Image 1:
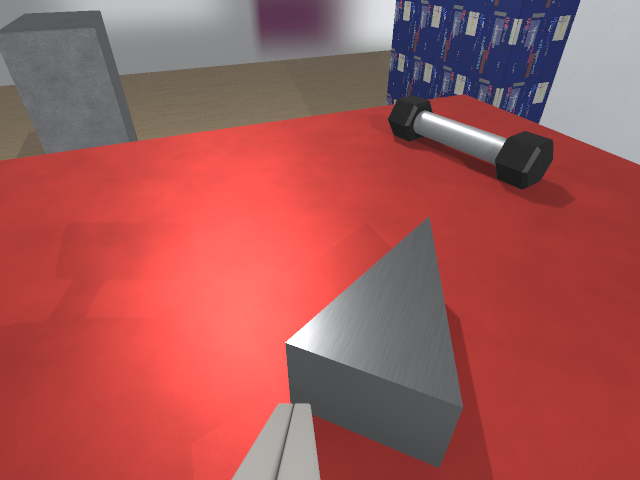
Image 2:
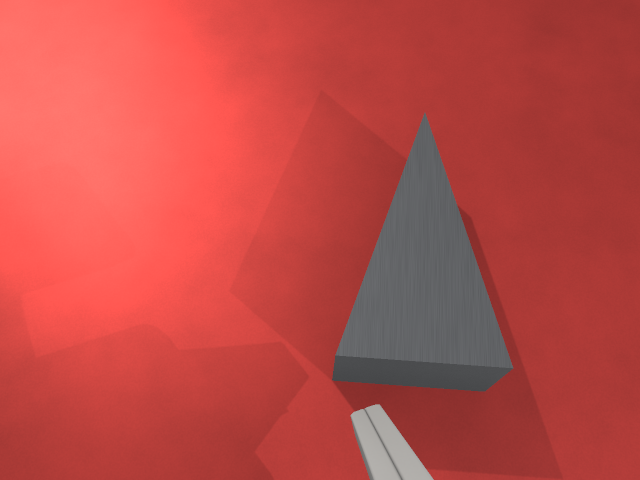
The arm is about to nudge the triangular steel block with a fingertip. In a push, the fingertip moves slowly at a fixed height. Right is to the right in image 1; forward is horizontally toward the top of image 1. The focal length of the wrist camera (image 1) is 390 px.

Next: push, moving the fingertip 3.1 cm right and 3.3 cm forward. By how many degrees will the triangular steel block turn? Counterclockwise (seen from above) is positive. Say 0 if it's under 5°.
0

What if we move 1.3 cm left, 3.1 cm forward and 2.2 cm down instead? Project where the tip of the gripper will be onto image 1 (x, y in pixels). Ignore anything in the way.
(271, 379)

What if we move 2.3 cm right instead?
(360, 418)

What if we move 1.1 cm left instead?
(262, 418)

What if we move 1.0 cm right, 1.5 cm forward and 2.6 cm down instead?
(322, 418)
